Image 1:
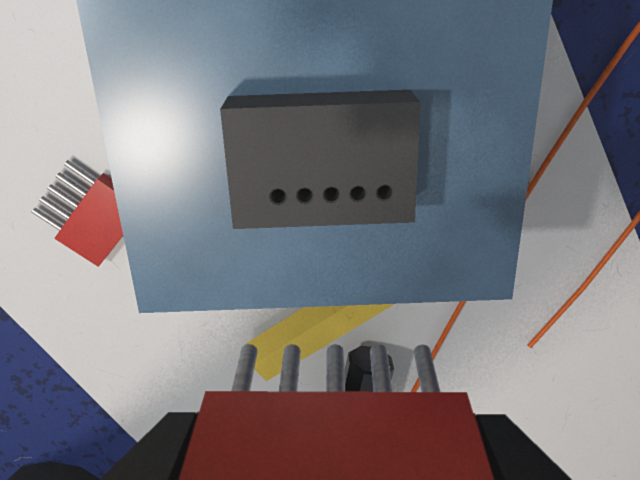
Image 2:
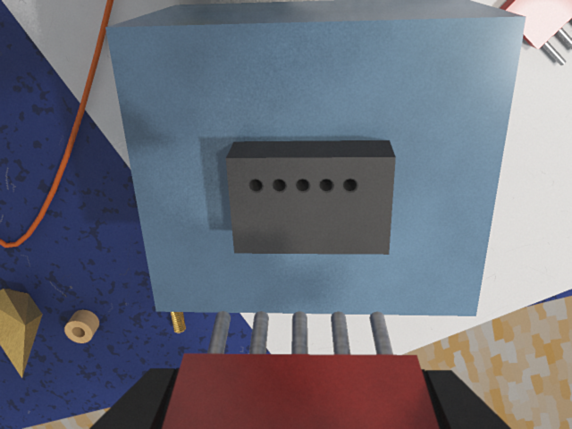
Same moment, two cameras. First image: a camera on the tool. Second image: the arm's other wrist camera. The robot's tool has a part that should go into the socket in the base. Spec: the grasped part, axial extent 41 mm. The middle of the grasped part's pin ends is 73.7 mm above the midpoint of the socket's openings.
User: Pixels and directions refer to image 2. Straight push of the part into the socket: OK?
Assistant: Not yet. Swing the part's tail end 2 deg left, pivoting on its leading end. Shift the part 2.0 mm left and 2.3 mm farther from the camera. Then guide it straight in.
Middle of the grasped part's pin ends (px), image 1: (335, 351)
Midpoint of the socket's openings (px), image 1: (331, 194)
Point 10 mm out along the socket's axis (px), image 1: (333, 207)
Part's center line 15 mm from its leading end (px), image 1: (335, 408)
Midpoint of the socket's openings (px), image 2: (302, 185)
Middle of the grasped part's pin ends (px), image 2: (299, 317)
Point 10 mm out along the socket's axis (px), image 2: (301, 198)
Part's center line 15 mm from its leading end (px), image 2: (299, 368)
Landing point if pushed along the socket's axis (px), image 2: (308, 180)
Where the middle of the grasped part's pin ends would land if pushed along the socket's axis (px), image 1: (324, 201)
